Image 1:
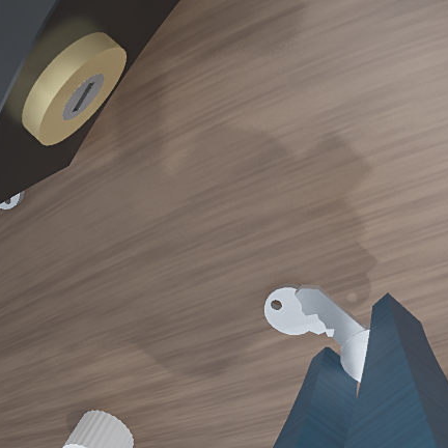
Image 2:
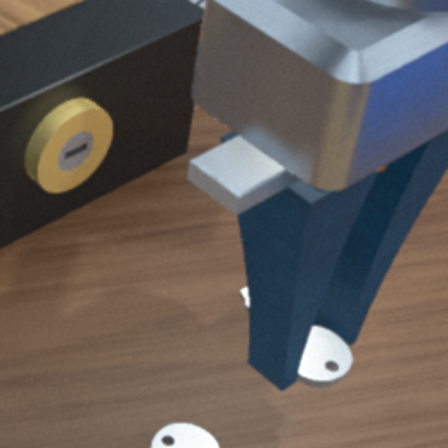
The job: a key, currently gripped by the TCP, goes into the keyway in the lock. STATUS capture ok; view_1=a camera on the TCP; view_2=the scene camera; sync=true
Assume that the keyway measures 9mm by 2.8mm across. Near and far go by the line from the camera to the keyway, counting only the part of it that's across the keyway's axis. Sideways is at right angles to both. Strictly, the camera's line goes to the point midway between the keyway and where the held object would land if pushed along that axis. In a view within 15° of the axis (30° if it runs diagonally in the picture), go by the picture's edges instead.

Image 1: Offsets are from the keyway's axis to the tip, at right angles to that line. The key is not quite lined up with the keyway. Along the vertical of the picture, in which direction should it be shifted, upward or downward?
Upward

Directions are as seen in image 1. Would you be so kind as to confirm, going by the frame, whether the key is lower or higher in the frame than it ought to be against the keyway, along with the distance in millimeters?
Lower, 0.7 mm

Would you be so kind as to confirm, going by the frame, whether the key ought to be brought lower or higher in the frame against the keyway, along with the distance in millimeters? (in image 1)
Higher, 0.7 mm

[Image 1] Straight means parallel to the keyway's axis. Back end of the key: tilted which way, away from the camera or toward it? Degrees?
Away from the camera, 3°

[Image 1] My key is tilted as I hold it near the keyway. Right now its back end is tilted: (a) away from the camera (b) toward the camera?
a
